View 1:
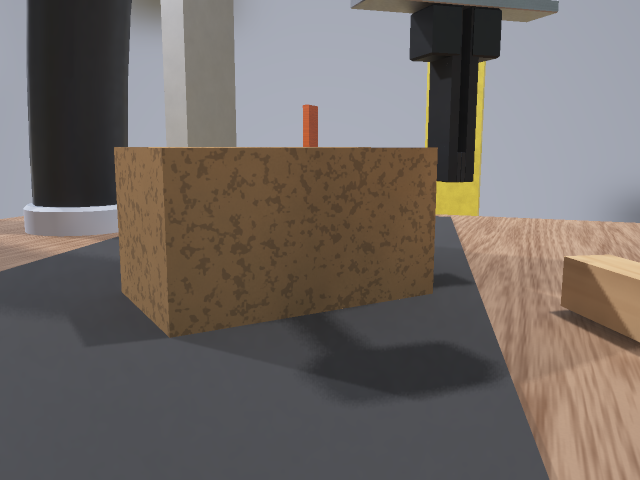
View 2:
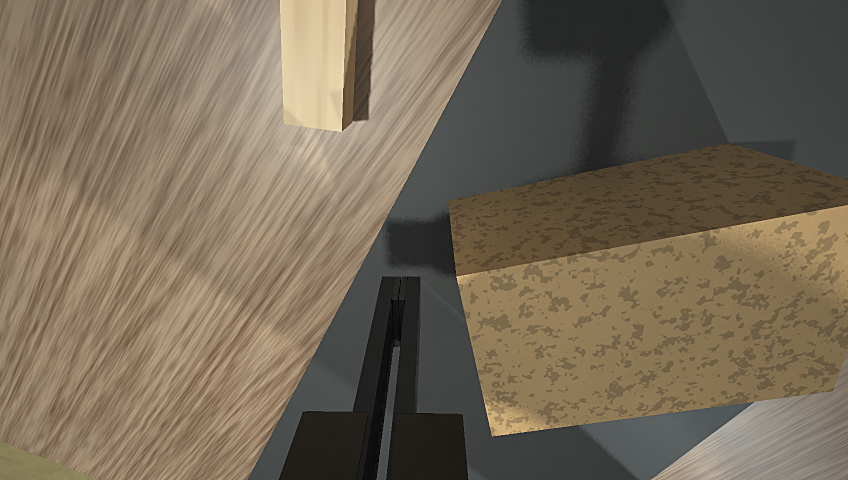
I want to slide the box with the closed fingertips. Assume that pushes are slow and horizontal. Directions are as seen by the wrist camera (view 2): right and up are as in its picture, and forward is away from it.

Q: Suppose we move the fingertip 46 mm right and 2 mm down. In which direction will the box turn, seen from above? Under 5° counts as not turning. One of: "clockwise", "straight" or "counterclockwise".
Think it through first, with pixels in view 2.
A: The push goes from (402, 299) to (522, 304).
In view 2, it goes mostly right.
The center of mass is at (615, 283). Projected to the push's height, it's at (635, 308).
The push's line passes through the center of mass.
Pushing right, through the center of mass, slides it with almost no turn.
Answer: straight
